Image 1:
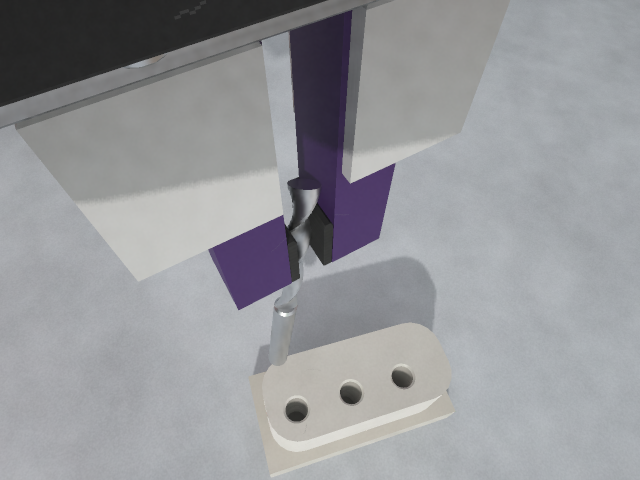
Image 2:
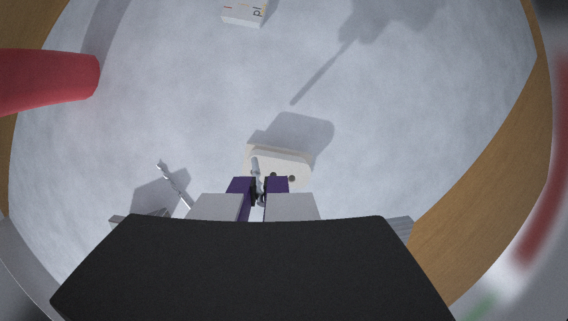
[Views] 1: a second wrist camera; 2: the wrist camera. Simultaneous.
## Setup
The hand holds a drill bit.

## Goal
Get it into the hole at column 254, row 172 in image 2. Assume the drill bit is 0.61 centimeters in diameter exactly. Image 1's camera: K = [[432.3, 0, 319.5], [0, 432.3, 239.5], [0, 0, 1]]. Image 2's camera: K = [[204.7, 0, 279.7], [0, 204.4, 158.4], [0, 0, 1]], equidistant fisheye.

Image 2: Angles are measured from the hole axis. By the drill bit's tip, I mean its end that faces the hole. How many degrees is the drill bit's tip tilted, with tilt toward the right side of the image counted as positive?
-5°

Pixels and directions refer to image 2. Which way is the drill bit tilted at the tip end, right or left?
Left

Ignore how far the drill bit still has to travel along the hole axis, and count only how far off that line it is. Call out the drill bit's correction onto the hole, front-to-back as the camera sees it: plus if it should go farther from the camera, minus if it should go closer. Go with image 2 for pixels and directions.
+15.8 mm

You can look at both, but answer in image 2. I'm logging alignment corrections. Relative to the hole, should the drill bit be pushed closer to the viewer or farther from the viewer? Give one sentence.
It should be pushed farther from the viewer.
